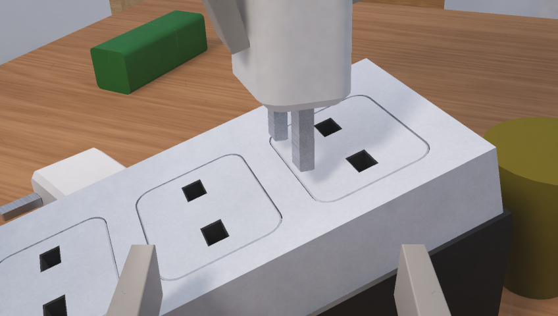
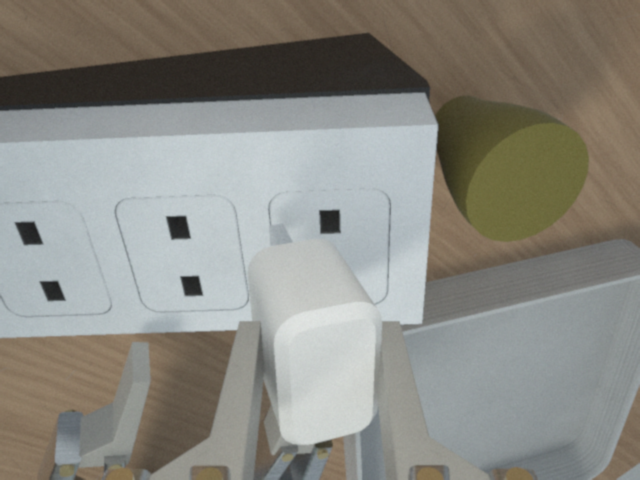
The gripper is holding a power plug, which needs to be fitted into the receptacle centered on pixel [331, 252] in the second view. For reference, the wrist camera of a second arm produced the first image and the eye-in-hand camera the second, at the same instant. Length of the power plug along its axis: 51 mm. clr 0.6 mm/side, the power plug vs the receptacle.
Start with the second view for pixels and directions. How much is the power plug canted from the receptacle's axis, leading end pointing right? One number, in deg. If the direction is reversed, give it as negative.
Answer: -17
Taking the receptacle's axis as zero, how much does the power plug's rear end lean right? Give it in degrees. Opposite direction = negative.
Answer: 17
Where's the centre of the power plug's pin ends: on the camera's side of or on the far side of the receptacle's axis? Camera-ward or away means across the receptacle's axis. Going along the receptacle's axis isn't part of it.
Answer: Far side
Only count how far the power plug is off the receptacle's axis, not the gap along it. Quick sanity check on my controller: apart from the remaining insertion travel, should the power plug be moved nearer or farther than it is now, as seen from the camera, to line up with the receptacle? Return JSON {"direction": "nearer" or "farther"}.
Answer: {"direction": "nearer"}
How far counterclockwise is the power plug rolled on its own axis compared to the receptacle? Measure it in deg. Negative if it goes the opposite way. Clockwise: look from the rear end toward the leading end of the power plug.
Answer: -3
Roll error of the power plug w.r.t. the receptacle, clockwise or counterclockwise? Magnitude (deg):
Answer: Clockwise, 3°
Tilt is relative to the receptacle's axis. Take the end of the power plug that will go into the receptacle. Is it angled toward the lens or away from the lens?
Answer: Away from the lens
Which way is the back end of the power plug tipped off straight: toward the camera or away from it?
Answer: The back end is tipped toward the camera.
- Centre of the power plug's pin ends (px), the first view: (290, 151)
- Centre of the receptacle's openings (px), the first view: (343, 143)
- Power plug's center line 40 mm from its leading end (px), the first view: (286, 5)
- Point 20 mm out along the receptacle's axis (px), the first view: (327, 83)
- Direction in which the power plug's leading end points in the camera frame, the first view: [0.03, 0.91, 0.40]
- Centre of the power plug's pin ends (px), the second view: (277, 266)
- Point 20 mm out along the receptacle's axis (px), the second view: (332, 296)
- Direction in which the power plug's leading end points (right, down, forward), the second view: [-0.30, -0.46, 0.84]
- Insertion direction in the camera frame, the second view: [0.00, -0.58, 0.82]
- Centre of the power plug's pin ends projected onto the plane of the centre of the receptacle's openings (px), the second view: (279, 255)
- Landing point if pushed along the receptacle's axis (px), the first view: (295, 167)
